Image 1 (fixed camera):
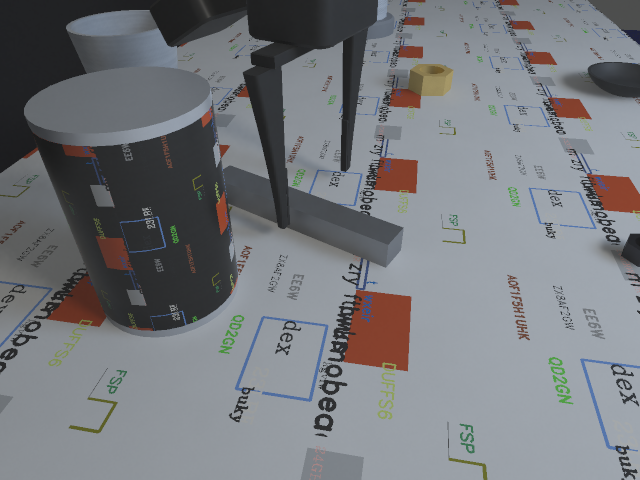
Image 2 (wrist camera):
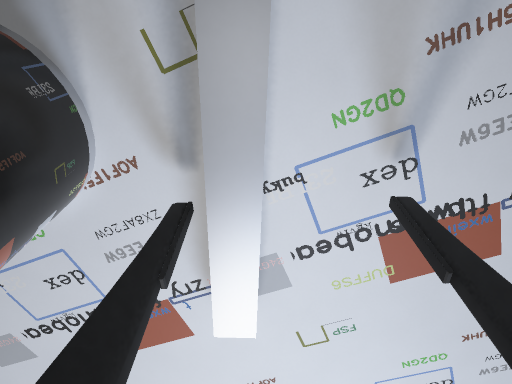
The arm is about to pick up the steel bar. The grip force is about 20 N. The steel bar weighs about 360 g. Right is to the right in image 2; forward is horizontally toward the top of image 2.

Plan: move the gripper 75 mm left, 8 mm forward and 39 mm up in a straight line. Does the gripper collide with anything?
Yes
